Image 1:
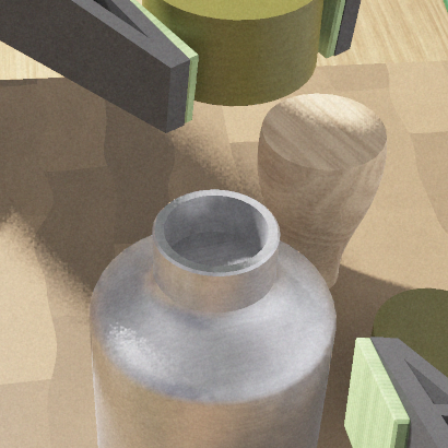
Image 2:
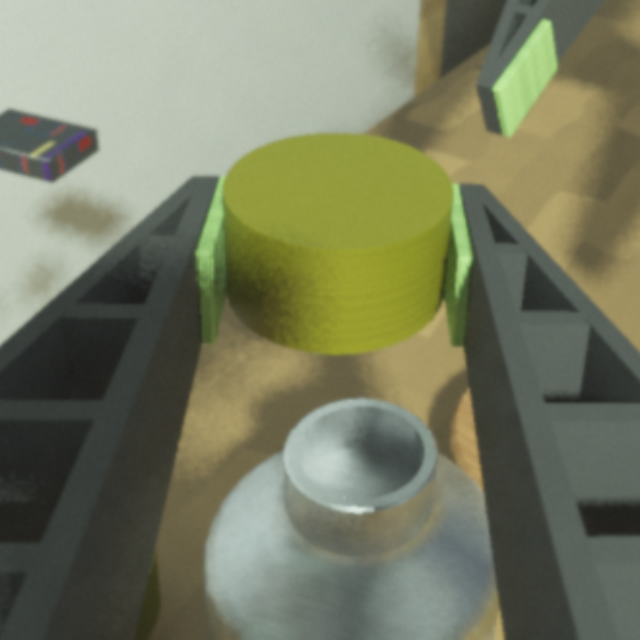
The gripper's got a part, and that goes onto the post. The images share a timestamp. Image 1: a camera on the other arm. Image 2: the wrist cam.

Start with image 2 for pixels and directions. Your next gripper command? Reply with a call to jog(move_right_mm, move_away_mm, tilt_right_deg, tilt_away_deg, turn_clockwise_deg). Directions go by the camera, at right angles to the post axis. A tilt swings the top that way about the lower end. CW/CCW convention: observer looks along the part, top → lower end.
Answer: jog(5.8, 4.8, 0, 0, 0)
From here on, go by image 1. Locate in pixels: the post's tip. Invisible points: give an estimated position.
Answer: (216, 229)
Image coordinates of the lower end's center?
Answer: (230, 55)
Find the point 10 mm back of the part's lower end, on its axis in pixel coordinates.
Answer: (231, 14)
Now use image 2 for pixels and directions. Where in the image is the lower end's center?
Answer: (337, 285)
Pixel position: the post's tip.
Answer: (362, 449)
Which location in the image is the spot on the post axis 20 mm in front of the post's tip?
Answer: (365, 373)
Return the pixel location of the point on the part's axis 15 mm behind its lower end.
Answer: (339, 212)
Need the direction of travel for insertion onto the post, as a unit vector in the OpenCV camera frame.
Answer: [-0.09, 0.87, 0.49]
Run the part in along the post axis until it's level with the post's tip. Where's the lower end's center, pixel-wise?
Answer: (332, 467)
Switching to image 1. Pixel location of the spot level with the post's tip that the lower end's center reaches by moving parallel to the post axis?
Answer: (222, 209)
